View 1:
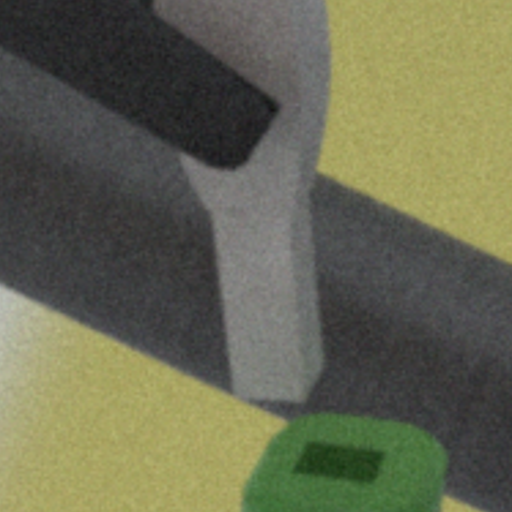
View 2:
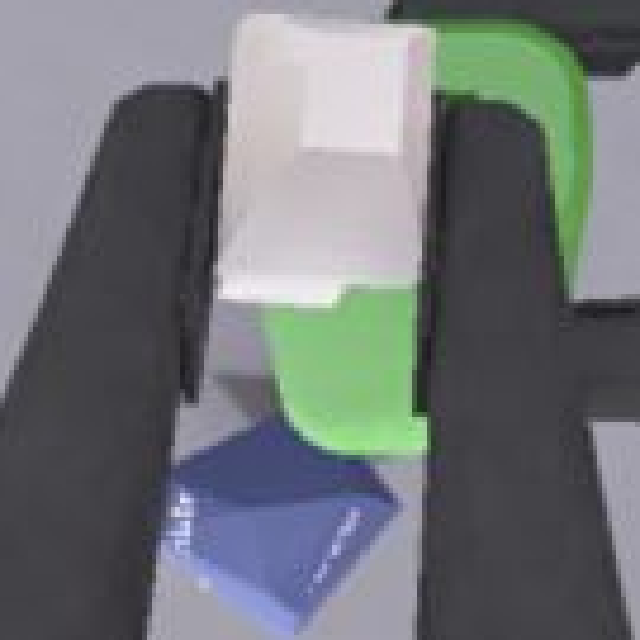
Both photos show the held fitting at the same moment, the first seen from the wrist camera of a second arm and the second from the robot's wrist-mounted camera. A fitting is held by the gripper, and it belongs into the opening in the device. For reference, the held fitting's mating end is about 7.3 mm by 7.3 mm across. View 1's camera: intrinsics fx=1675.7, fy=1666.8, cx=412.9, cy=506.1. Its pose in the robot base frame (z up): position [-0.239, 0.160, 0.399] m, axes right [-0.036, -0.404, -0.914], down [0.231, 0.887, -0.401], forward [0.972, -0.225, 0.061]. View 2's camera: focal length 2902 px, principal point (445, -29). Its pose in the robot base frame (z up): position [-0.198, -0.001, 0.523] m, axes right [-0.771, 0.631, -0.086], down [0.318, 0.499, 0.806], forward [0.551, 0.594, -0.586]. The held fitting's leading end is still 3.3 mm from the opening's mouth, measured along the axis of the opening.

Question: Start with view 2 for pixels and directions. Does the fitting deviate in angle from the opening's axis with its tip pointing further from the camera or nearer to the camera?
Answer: Further

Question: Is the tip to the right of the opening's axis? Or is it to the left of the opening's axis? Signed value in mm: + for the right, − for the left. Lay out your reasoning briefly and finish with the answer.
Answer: Tip at (279, 249), opening at (422, 146)
Gap along the axis ≈ 3.3 mm
Pushed straight in, it lands at (282, 262)
Its miss has a component of 151.1 px to the left
Scale that way ≈ 14.7 px/mm
Offset = 151.1 / 14.7 = 10.3 mm
Final answer: -10.3

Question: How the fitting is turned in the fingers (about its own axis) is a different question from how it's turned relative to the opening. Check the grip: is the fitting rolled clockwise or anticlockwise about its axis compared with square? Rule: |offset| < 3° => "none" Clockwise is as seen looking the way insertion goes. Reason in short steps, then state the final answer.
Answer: Across its tip, its midline runs from (224, 244) to (334, 253)
Square in the fingers, that would run from (224, 245) to (334, 253)
So it's rolled about 0°
Final answer: none

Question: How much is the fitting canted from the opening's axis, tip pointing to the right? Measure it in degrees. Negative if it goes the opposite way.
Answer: -7

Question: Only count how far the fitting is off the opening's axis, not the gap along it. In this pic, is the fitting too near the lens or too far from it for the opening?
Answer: Too near

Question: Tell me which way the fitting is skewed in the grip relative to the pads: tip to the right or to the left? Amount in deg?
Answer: Left, 7°
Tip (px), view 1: (279, 383)
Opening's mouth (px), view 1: (340, 461)
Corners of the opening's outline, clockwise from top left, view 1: (307, 440), (387, 450), (373, 483), (291, 472)
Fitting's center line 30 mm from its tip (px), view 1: (249, 93)
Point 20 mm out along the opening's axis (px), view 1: (354, 262)
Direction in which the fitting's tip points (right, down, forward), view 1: [0.05, 0.85, 0.53]
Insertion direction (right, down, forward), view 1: [-0.08, 0.90, 0.43]
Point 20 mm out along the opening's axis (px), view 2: (421, 48)
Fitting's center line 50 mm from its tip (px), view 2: (353, 95)
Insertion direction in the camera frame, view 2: [0.00, 0.36, 0.93]
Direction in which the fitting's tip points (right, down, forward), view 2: [-0.13, 0.25, 0.96]
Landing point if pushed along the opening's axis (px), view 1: (278, 414)

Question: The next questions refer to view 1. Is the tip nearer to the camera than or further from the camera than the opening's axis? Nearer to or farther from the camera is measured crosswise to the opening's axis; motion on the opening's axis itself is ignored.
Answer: Further

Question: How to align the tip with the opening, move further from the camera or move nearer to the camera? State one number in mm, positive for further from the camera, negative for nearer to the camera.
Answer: -10.8

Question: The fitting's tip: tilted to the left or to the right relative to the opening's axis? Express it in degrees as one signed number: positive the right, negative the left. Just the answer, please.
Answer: 8

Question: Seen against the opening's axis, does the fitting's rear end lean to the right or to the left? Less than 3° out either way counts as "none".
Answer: Left
